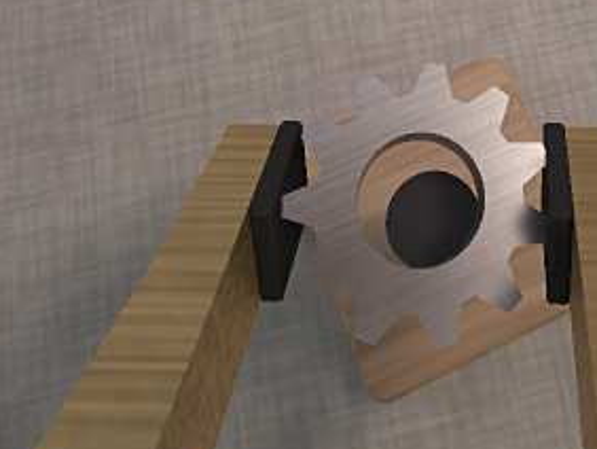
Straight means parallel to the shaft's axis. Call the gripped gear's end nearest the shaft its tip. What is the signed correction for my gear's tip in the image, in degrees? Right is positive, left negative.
7°

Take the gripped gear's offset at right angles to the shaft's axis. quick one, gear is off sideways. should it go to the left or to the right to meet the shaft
to the right

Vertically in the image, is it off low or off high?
High

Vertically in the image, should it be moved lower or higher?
Lower

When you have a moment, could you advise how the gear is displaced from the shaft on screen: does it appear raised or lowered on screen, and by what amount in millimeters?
Raised, 1.9 mm
